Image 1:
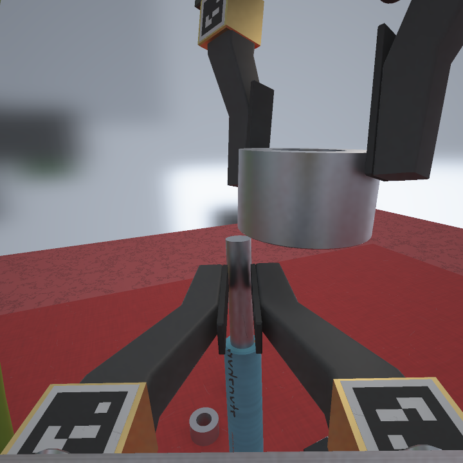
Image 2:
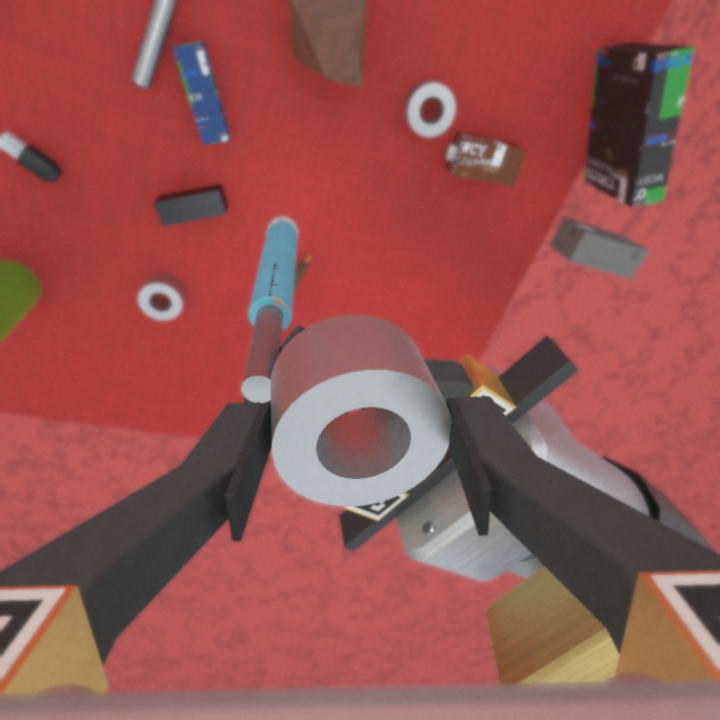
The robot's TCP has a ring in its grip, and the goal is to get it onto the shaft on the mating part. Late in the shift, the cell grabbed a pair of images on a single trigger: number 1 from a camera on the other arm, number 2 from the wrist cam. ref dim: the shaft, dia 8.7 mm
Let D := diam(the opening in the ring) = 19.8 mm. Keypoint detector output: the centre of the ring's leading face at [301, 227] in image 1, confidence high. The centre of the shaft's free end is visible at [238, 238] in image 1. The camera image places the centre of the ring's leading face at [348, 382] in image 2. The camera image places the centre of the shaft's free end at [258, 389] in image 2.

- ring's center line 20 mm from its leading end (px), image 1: [307, 157]
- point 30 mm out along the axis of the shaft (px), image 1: [234, 147]
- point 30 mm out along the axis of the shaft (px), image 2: [245, 478]
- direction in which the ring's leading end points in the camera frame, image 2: [-0.17, -0.55, 0.82]
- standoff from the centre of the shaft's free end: 6.1 mm
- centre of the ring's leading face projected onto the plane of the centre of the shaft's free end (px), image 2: [347, 368]
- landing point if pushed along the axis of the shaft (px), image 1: [301, 248]
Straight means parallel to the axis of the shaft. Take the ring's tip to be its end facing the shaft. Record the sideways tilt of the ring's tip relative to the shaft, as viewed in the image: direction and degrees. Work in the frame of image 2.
Left, 5°
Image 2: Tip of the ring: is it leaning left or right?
Left.
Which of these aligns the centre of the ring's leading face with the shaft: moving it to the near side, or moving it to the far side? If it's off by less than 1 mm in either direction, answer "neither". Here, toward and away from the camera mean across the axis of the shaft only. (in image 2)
far side
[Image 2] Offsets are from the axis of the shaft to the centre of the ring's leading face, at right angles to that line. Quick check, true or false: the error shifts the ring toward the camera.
True
